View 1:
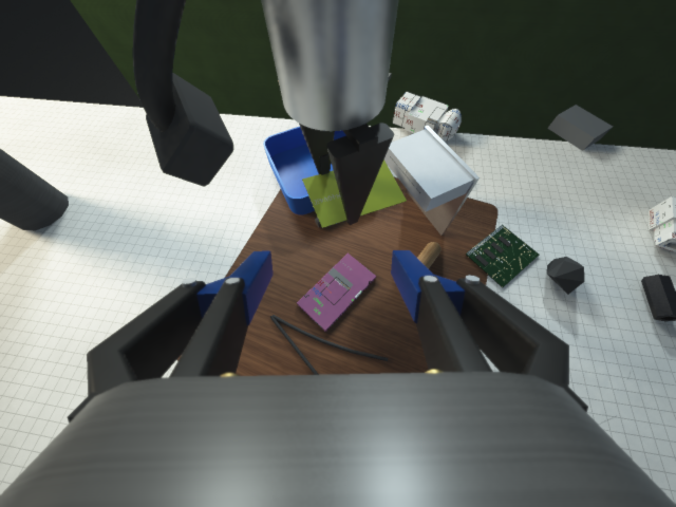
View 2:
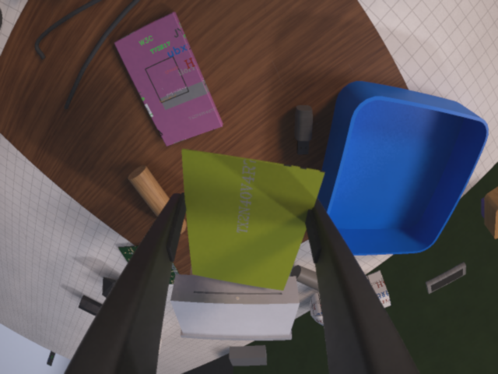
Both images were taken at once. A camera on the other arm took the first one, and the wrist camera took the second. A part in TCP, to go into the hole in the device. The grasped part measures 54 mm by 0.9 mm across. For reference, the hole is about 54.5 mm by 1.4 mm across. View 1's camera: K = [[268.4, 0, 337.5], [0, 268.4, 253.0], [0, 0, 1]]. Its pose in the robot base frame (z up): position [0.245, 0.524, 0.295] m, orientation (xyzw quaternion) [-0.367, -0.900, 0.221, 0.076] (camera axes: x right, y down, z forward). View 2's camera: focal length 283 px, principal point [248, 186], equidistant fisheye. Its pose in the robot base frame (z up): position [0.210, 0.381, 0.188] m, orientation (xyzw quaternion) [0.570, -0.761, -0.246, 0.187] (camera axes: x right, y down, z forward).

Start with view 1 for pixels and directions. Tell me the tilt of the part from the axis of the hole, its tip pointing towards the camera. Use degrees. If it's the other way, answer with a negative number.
-1
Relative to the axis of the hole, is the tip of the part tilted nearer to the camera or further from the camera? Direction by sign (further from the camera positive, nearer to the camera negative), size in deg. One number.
1
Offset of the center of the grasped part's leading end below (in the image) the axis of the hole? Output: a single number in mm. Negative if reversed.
0
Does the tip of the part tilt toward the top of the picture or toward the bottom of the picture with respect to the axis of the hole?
down
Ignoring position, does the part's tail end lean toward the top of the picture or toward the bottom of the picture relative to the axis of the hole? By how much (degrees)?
6° up
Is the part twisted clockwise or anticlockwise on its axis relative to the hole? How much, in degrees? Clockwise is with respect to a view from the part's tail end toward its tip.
8° clockwise
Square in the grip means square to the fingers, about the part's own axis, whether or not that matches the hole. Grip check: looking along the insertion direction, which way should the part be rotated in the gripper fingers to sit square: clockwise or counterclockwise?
Counterclockwise
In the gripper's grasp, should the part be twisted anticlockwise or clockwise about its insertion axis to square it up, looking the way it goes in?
Anticlockwise
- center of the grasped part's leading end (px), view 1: [394, 178]
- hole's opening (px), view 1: [404, 174]
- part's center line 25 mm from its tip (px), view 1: [371, 185]
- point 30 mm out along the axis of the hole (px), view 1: [378, 185]
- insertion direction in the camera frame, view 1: [0.89, -0.41, 0.18]
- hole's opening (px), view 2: [237, 293]
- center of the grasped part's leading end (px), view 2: [237, 282]
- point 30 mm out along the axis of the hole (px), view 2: [237, 263]
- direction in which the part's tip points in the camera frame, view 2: [-0.09, 0.76, 0.64]
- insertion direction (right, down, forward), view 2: [-0.02, 0.81, 0.59]
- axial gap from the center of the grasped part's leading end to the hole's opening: 12 mm
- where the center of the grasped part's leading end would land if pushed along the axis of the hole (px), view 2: [237, 293]
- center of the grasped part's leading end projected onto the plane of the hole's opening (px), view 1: [404, 174]
